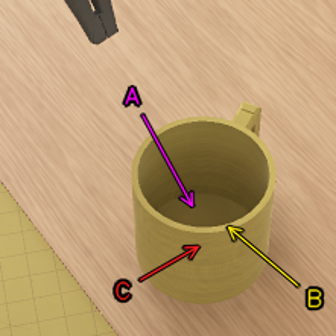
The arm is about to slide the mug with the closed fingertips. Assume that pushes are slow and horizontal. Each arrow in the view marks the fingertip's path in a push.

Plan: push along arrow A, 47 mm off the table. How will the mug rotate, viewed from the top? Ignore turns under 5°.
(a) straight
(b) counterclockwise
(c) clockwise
b
